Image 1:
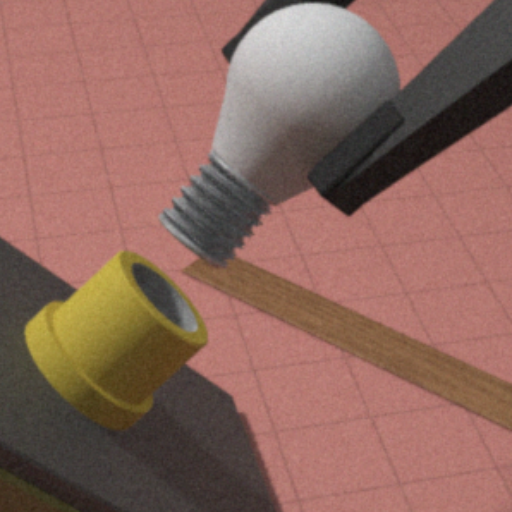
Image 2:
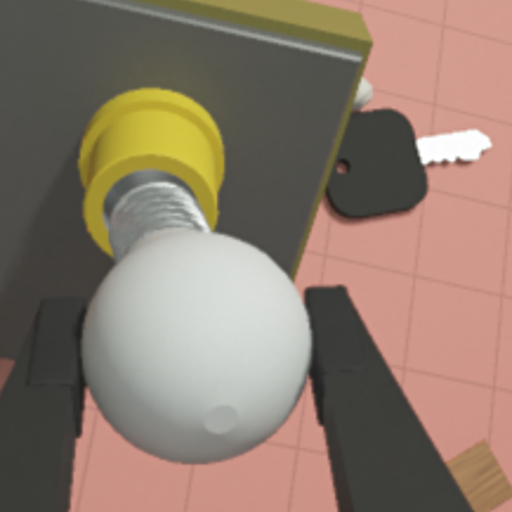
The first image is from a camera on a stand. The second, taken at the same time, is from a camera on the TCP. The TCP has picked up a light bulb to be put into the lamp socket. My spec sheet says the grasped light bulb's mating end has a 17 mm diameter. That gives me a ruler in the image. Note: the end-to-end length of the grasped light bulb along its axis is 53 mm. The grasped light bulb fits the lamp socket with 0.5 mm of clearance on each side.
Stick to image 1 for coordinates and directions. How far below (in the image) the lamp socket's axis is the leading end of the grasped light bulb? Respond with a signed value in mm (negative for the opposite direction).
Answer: -4.0
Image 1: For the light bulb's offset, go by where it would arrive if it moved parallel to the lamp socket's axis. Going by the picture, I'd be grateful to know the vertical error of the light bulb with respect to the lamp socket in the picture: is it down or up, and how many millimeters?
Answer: Up, 4.0 mm
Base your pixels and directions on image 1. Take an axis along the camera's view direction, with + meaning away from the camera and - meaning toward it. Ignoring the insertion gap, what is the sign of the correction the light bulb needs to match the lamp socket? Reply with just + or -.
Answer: +
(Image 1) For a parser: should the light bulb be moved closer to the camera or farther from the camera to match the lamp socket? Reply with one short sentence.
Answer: It should be moved farther from the camera.
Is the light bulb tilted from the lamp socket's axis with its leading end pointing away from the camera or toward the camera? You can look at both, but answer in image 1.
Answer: toward
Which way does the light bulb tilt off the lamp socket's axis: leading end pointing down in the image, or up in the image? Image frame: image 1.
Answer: down
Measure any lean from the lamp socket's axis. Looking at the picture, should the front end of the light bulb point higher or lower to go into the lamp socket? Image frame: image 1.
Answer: higher
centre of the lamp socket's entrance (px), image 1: (164, 296)
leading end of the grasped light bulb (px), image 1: (191, 243)
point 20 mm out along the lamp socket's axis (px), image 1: (238, 229)
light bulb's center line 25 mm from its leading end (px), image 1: (273, 142)
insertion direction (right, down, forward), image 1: [-0.74, 0.65, 0.18]
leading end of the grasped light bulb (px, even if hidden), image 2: (155, 223)
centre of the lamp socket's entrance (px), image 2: (150, 212)
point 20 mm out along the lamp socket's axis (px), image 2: (149, 272)
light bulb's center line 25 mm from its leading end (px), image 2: (181, 301)
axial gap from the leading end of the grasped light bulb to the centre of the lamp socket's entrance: 12.0 mm
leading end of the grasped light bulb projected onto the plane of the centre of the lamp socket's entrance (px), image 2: (155, 189)
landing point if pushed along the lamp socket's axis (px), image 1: (147, 284)
